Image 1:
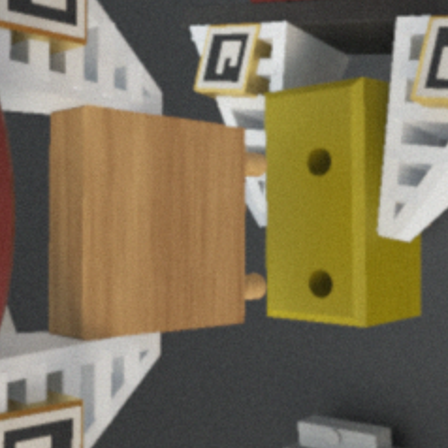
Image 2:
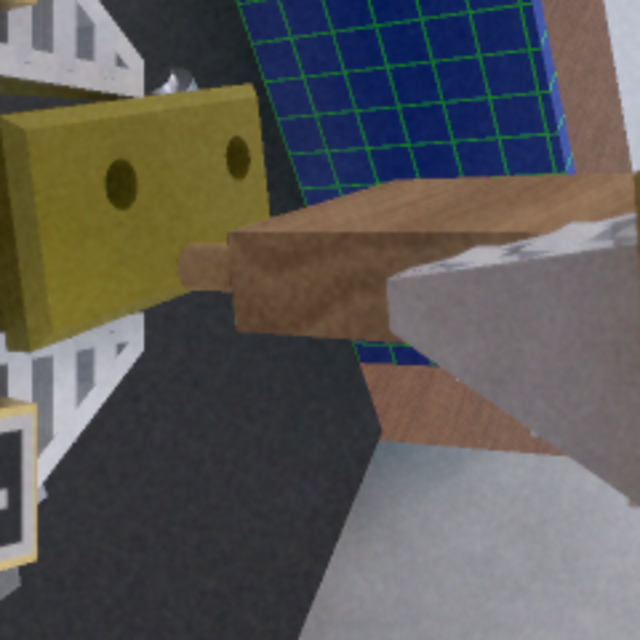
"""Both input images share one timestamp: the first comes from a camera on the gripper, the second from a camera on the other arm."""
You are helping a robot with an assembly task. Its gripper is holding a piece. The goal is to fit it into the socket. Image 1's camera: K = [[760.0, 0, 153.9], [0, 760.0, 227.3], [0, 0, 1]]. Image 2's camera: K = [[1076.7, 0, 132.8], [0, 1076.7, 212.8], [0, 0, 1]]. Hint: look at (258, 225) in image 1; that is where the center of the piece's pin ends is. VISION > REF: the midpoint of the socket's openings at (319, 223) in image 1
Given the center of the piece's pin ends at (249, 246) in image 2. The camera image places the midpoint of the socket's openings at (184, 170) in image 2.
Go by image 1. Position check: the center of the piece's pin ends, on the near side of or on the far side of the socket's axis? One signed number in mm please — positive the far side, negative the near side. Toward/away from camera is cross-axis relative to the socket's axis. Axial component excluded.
10
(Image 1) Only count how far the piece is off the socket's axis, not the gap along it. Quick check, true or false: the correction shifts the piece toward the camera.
True
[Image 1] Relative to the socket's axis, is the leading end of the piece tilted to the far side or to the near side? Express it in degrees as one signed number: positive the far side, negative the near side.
-0.7
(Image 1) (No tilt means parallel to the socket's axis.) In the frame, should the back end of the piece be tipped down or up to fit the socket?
down
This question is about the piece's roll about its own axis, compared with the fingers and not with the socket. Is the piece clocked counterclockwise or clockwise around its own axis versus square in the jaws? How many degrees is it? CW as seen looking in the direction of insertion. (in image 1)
0.0°
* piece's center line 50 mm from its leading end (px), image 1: (71, 222)
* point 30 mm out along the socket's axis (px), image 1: (226, 226)
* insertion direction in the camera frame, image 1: [0.73, -0.03, 0.68]
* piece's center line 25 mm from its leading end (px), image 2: (440, 248)
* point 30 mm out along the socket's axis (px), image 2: (406, 156)
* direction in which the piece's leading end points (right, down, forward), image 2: [-0.77, 0.01, 0.64]
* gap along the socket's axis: 8 mm
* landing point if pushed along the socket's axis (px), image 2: (194, 246)
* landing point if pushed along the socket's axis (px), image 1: (282, 224)
